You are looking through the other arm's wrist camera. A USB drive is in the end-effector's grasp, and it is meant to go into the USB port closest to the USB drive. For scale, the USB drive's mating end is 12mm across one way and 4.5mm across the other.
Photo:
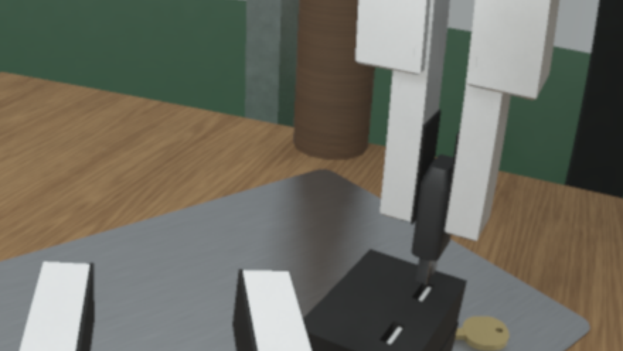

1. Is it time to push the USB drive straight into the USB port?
Yes. It's lined up and straight, so slide it straight in.
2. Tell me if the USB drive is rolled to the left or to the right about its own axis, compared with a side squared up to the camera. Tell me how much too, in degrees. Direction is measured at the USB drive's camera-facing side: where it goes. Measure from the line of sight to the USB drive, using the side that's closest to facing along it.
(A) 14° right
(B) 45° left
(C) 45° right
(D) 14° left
D
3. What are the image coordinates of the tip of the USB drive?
(426, 274)
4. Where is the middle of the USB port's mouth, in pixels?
(423, 291)
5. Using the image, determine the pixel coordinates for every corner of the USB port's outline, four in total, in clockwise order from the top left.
(423, 281), (434, 285), (423, 301), (411, 297)
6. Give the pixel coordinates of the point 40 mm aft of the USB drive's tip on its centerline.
(441, 178)
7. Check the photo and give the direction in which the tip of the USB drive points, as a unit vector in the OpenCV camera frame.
[0.01, 0.89, 0.45]
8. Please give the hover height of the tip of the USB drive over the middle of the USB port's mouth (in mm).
7.4 mm
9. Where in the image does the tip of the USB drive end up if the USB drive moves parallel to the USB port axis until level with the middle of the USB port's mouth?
(423, 291)
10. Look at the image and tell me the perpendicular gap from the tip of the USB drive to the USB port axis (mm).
0.1 mm
